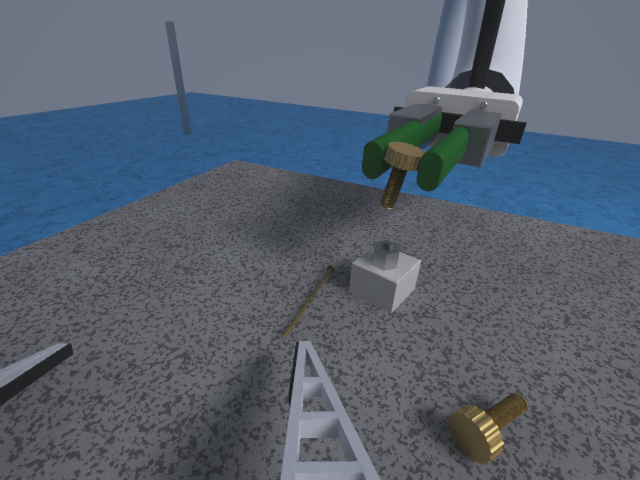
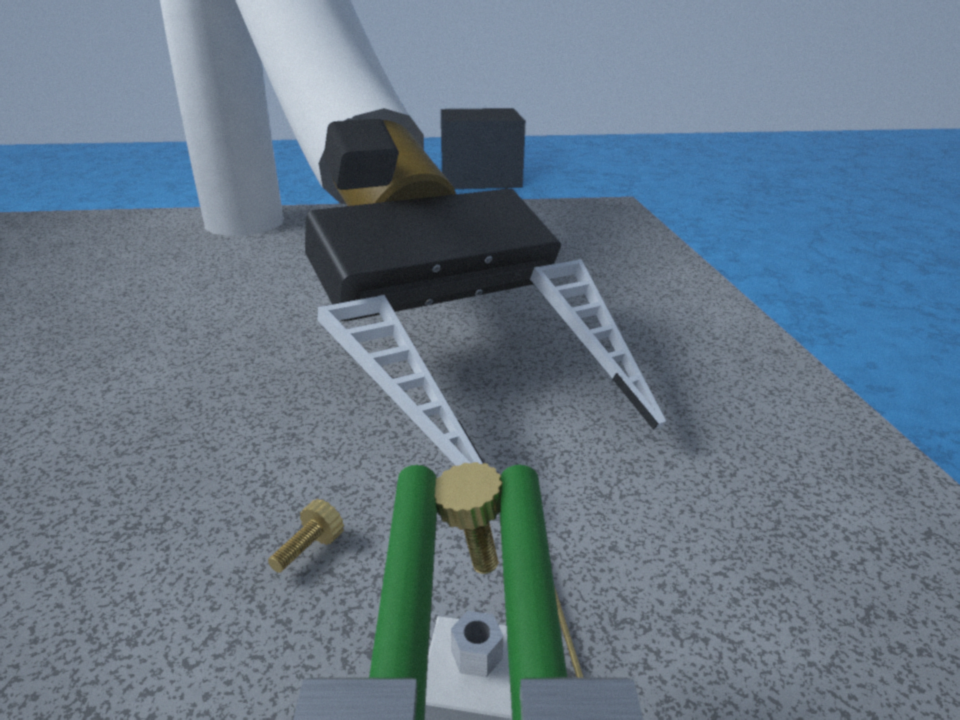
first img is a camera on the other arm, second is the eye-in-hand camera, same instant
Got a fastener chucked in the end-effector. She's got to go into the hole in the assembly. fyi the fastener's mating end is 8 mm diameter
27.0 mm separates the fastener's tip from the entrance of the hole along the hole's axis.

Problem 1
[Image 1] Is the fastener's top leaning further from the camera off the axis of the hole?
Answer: No

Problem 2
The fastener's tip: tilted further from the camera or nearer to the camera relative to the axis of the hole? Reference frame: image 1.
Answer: Further

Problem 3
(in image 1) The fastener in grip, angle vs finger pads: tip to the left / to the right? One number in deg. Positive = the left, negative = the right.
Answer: 10.4

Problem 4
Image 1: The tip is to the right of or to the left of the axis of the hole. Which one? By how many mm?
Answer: Left, 3 mm

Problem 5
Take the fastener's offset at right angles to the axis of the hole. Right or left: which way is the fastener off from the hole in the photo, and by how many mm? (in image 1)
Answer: Left, 3 mm

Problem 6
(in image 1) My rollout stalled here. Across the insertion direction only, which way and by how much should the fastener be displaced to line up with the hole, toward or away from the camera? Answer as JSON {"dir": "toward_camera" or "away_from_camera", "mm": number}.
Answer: {"dir": "away_from_camera", "mm": 3}
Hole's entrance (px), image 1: [386, 246]
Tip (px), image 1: [387, 205]
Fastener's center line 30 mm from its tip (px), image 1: [406, 152]
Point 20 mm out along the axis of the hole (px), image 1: [391, 216]
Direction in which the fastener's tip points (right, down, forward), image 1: [-0.20, 0.79, 0.58]
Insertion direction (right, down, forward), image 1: [-0.04, 0.85, 0.53]
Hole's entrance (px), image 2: [477, 632]
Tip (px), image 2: [485, 563]
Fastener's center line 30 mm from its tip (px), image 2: [467, 489]
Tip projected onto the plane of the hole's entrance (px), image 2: [484, 622]
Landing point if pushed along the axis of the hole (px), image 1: [380, 248]
